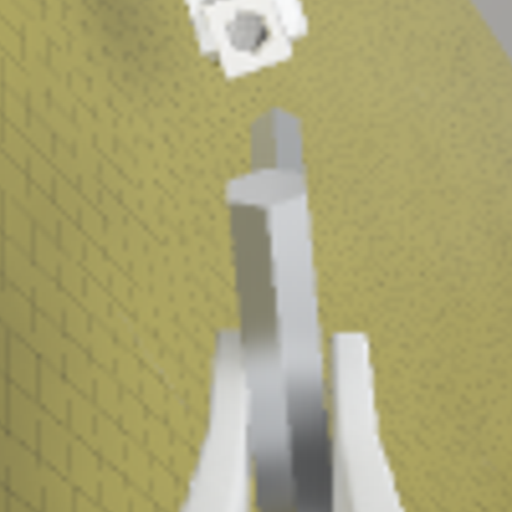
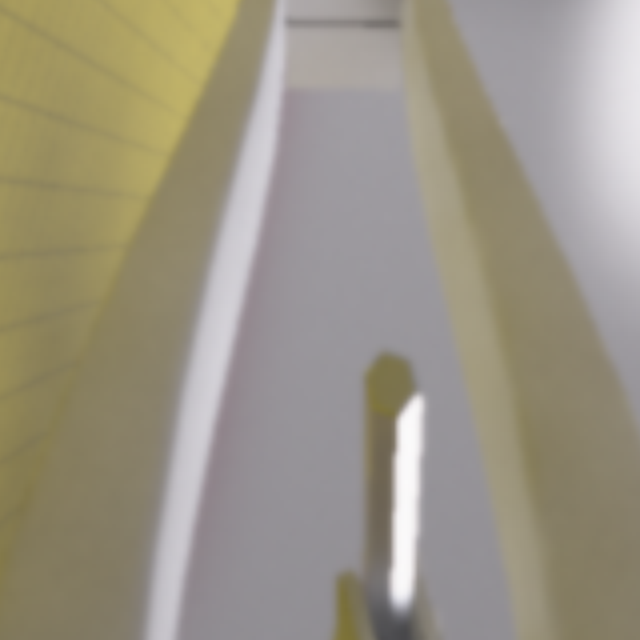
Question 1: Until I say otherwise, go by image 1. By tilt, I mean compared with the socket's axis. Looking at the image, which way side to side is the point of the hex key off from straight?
Left
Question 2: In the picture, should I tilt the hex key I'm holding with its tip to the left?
No
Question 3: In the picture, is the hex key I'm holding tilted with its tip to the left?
Yes
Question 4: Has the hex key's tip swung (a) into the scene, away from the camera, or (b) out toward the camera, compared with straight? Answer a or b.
b
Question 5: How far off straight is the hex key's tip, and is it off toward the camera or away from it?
2.3°, toward the camera
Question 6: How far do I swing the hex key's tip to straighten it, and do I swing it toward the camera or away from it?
2.3°, away from the camera
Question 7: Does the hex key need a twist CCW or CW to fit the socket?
It needs a 14.2° twist CCW.
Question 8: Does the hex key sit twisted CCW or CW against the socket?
It sits twisted 14.2° CW.
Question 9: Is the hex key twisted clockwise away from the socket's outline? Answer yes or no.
Yes
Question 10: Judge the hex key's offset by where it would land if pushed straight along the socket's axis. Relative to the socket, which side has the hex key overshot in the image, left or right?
Right
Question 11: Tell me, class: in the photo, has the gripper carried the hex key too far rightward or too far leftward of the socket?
It has carried it too far rightward.
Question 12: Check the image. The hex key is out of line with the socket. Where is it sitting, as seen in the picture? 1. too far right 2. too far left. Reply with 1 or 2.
1
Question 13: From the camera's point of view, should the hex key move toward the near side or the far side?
Toward the far side.
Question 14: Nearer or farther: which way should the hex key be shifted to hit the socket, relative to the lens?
Farther
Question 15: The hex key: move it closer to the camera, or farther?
Farther
